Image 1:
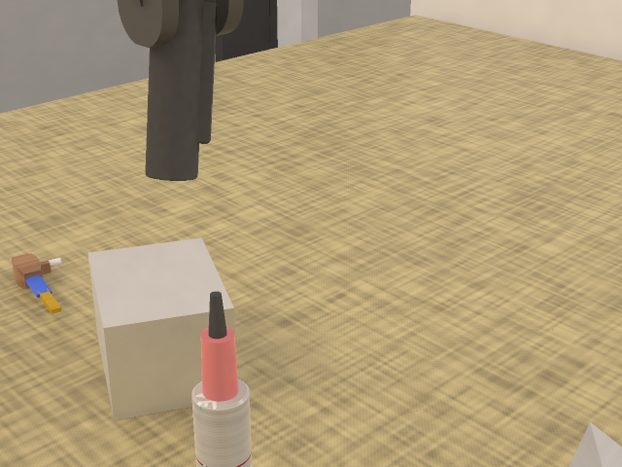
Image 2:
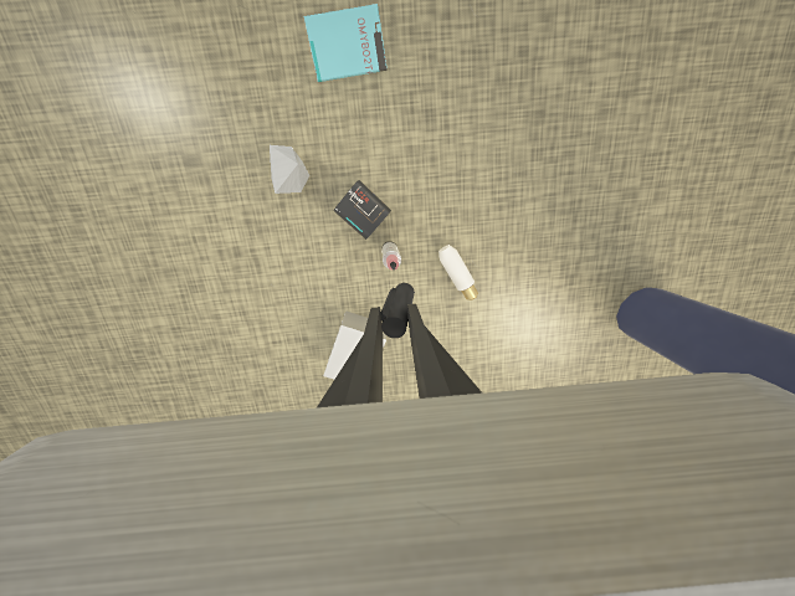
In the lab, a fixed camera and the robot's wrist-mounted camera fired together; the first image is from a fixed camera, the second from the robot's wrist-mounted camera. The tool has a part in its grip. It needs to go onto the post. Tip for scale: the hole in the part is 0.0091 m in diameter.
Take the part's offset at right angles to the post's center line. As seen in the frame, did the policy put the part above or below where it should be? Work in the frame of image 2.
Below
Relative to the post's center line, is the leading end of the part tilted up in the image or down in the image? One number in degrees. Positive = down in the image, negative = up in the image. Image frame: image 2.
-8
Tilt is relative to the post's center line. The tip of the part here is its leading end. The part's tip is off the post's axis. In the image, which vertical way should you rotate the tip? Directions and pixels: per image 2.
Down
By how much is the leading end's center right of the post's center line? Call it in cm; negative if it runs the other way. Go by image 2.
0.5
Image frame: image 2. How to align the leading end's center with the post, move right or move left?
left
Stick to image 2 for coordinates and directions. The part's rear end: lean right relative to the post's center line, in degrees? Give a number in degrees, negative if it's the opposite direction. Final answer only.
-12
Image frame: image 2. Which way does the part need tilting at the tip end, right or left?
Left
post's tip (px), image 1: [215, 294]
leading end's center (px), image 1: [171, 176]
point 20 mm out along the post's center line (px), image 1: [211, 212]
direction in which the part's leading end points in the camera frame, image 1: [-0.07, 0.97, 0.21]
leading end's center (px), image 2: [404, 291]
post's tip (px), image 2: [393, 268]
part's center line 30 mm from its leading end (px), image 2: [396, 318]
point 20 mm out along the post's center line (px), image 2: [395, 275]
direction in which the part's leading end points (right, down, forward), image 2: [0.15, -0.44, 0.89]
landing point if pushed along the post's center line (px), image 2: [401, 279]
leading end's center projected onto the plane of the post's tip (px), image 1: [179, 287]
